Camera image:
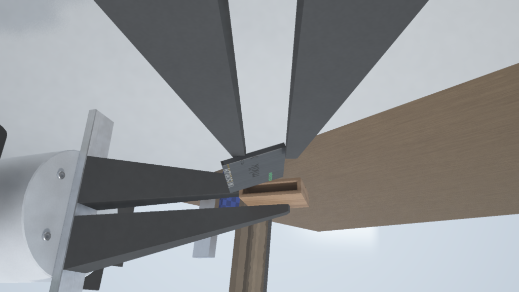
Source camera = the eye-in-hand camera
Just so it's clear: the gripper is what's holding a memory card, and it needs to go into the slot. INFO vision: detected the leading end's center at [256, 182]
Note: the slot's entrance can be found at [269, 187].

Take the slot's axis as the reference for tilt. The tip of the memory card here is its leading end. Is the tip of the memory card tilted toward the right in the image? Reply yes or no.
no
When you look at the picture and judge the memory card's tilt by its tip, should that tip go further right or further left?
The tip should go further right.
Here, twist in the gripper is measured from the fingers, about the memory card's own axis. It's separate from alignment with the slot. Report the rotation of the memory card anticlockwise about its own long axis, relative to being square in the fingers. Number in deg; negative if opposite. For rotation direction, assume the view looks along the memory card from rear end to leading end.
+18
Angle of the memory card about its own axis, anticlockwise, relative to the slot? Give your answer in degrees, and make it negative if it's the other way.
+18
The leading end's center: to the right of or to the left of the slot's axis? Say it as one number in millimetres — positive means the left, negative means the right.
+2.8
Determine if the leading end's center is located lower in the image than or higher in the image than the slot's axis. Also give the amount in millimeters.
1.7 mm lower
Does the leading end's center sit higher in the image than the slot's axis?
no
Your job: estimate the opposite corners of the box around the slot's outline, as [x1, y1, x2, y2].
[242, 181, 297, 193]
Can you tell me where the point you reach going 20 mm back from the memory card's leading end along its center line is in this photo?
[254, 166]
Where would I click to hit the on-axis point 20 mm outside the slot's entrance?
[257, 172]
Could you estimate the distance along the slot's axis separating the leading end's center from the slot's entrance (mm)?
12.5
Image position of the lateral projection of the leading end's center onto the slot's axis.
[262, 178]
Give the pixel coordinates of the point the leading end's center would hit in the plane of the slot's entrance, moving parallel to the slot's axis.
[263, 191]
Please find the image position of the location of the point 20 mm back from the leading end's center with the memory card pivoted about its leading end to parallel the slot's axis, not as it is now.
[242, 166]
